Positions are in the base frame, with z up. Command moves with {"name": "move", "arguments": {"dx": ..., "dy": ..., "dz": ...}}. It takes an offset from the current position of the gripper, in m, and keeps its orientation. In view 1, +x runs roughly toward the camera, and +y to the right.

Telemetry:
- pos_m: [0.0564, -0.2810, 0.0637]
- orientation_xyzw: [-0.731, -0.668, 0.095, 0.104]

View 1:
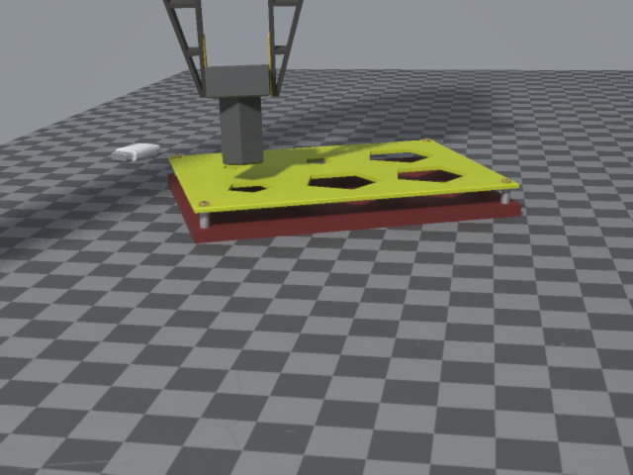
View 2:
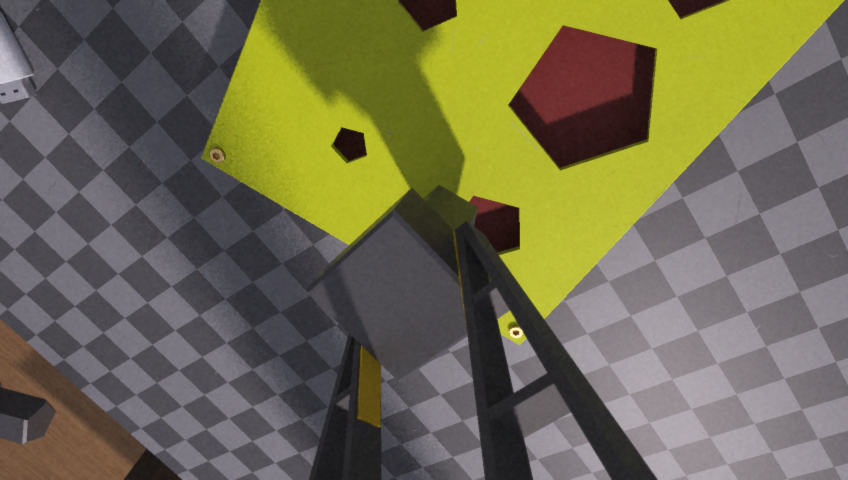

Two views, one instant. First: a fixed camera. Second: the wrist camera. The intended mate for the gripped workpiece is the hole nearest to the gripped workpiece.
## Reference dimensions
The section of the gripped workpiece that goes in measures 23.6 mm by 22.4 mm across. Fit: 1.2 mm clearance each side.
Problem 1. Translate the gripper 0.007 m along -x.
{"name": "move", "arguments": {"dx": -0.0070, "dy": 0.0000, "dz": 0.0000}}
